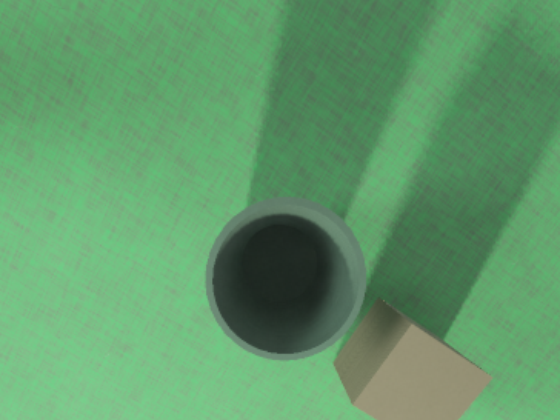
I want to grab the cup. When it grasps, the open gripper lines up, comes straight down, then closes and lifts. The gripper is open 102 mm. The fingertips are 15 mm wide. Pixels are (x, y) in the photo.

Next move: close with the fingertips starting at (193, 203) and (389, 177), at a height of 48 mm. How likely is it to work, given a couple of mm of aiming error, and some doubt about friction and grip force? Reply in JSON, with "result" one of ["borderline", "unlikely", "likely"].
{"result": "unlikely"}
